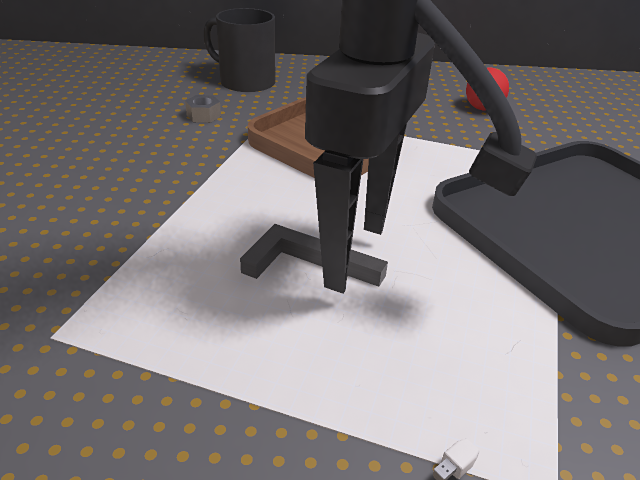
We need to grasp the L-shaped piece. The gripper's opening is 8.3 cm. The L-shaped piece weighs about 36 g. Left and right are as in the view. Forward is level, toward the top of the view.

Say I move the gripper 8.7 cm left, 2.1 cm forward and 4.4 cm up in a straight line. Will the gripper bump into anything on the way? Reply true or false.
false
